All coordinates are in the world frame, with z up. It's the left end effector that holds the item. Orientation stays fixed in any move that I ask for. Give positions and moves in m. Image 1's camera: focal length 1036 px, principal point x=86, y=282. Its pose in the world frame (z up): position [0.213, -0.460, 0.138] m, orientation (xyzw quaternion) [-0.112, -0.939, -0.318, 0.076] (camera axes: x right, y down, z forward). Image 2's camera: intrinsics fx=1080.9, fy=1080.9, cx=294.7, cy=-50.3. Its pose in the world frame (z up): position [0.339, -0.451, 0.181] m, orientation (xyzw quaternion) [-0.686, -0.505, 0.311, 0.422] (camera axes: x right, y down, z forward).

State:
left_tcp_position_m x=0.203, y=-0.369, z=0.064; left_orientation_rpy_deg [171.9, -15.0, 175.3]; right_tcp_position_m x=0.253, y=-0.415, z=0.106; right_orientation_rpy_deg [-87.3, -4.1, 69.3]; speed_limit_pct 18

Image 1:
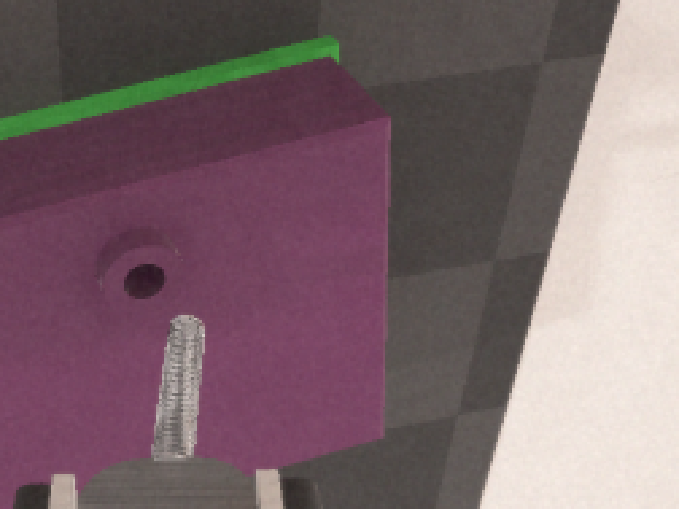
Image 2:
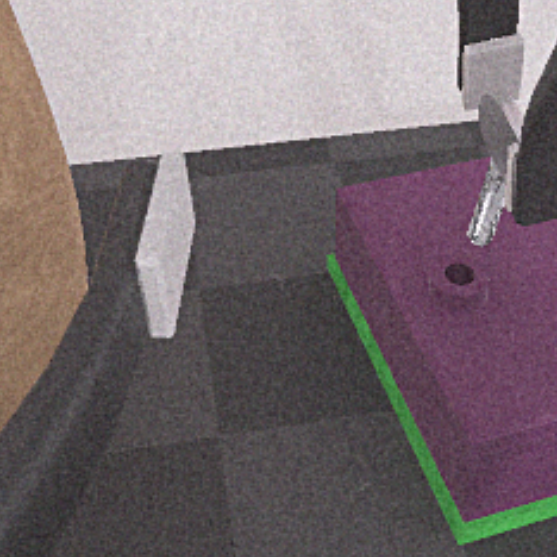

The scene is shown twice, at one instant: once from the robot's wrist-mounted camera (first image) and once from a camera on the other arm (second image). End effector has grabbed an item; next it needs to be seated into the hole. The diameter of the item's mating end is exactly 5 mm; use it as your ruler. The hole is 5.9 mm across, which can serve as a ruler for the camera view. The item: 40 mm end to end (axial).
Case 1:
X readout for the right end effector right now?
0.253 m
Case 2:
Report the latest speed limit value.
18%
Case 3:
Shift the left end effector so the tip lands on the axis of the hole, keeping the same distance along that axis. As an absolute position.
x=0.207, y=-0.375, z=0.064
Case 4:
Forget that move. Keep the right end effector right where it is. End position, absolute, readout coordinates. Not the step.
x=0.253, y=-0.415, z=0.106
